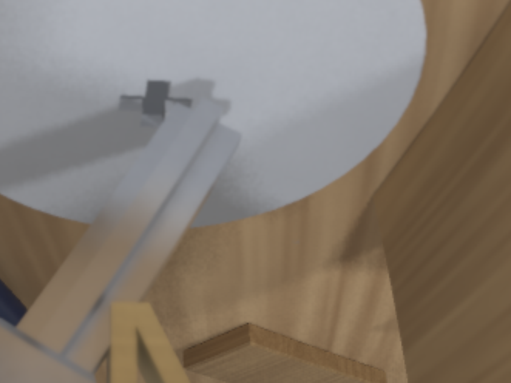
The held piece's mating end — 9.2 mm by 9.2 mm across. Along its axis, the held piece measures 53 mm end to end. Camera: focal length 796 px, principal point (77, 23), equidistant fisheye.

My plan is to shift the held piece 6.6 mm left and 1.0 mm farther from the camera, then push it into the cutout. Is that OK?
Not yet. Tilt the held piece's rear end 30° right, pivoting on its tip. Then make that move, and slide it straight in.
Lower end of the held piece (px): (207, 124)
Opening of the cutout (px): (155, 104)
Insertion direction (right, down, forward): [0.04, -0.69, 0.72]
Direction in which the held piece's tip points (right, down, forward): [0.54, -0.62, 0.58]
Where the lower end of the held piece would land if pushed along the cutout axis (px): (205, 96)
